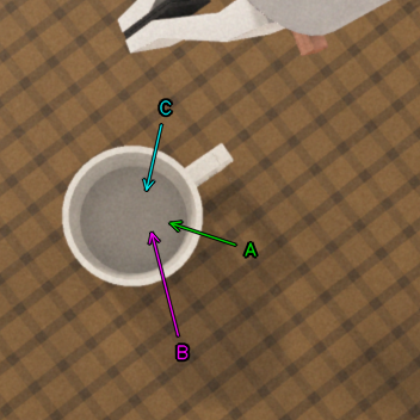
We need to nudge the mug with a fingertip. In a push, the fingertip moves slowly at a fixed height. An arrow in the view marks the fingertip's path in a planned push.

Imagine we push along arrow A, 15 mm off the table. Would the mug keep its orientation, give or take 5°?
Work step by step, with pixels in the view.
The push goes from (235, 244) to (170, 223).
In the view, it goes mostly left.
The center of mass is at (141, 212).
The push's line passes through the center of mass.
Pushing left, through the center of mass, slides it with almost no turn.
Answer: Yes.
